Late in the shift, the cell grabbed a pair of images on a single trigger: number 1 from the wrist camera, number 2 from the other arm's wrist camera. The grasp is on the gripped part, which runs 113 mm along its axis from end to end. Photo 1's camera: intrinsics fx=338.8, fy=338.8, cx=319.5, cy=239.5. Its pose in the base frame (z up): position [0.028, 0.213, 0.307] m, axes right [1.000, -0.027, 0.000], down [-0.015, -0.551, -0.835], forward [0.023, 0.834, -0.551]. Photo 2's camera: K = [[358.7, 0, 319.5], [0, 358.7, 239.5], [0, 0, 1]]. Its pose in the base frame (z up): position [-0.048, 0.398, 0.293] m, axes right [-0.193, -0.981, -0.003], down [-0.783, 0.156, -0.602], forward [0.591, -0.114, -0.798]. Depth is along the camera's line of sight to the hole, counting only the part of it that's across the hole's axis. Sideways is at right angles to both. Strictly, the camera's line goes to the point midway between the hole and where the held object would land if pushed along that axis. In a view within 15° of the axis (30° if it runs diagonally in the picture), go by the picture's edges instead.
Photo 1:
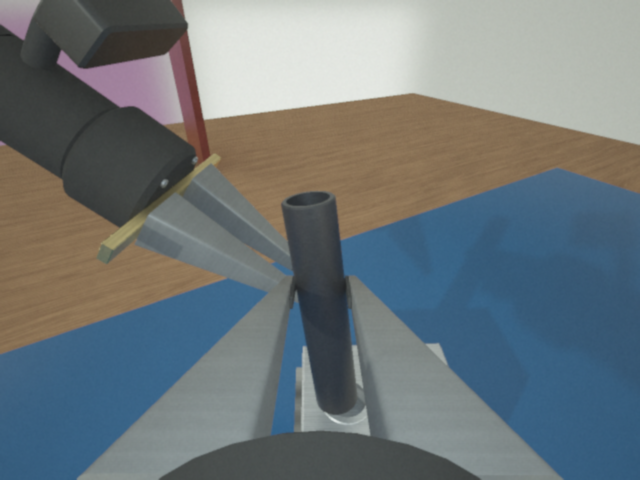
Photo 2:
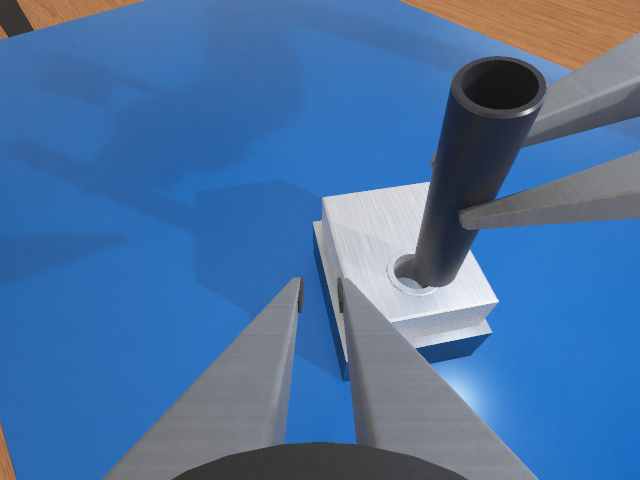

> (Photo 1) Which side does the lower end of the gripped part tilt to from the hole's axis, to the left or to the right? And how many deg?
Right, 8°
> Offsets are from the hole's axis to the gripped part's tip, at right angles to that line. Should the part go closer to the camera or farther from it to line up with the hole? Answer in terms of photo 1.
Farther
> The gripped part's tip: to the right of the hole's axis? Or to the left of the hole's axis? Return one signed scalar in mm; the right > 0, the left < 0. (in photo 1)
-5.4
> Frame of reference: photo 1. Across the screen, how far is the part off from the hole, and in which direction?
5.4 mm to the left
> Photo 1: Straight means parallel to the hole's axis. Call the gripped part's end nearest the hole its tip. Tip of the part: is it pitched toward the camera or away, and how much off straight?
Toward, 8°
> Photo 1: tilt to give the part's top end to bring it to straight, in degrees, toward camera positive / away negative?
+8°
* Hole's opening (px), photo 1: (346, 397)
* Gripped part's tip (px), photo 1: (336, 396)
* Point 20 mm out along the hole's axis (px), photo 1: (347, 376)
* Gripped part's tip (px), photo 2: (434, 267)
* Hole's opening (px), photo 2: (414, 270)
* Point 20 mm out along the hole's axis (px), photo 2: (422, 250)
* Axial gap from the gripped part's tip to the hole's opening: 11.7 mm
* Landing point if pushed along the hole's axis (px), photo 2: (429, 278)
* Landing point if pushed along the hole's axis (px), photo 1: (336, 408)
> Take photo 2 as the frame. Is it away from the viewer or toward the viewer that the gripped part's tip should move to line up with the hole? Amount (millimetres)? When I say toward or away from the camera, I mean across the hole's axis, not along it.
Away, 0.8 mm
